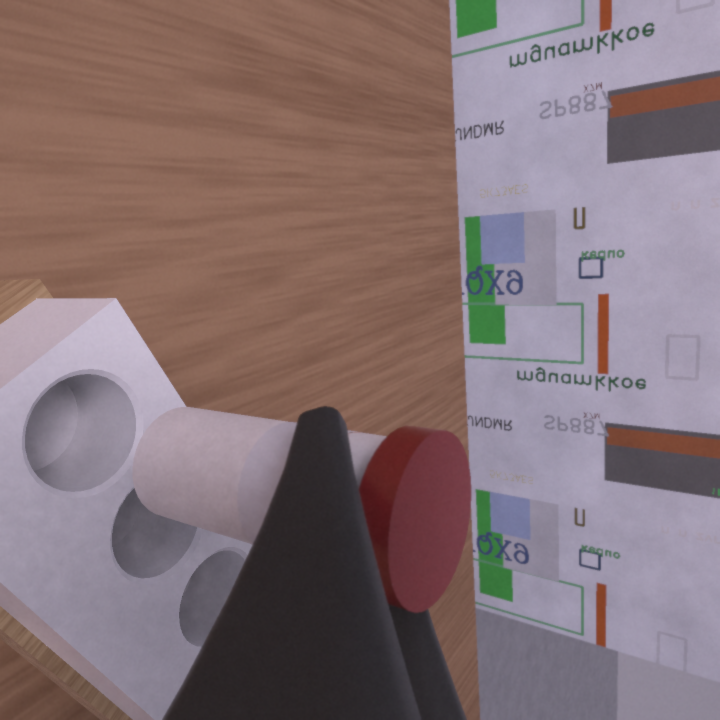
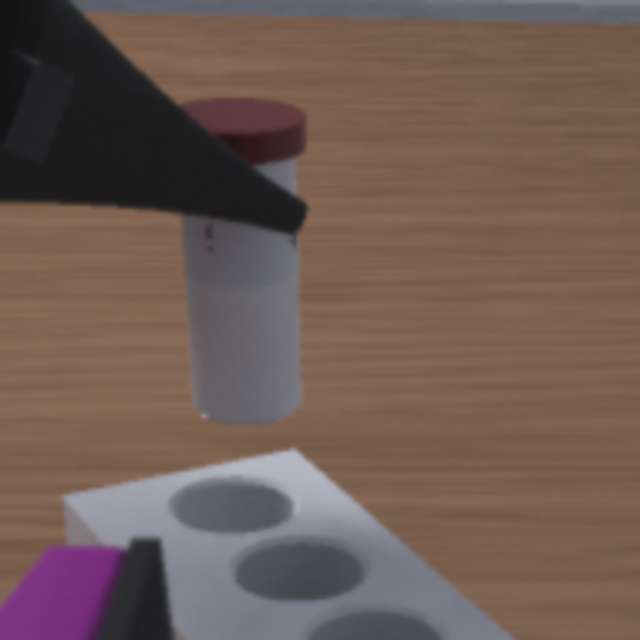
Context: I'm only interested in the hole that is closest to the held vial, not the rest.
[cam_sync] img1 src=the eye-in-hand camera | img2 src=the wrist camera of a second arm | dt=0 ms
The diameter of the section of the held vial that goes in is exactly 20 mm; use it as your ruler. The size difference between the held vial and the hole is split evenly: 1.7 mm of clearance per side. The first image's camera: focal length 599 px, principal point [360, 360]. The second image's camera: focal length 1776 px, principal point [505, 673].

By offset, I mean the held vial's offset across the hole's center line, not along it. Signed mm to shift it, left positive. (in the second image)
3 mm
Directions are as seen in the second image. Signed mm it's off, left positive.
-3 mm
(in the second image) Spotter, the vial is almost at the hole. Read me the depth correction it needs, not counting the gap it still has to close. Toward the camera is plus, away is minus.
-4 mm
